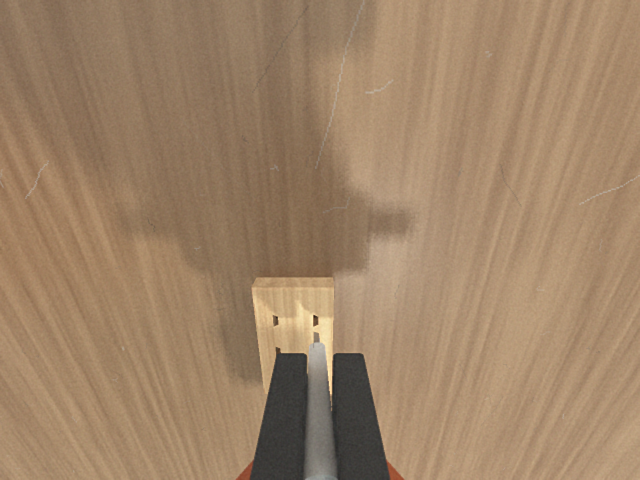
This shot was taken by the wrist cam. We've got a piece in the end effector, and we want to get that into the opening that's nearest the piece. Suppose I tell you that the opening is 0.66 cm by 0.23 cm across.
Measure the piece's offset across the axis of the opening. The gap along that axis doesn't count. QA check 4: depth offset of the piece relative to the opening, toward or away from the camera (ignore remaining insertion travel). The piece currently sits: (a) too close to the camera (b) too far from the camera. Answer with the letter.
a
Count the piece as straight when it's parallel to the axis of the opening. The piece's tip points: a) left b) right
a
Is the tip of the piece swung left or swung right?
It's swung left.
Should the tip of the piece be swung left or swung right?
It should be swung right.
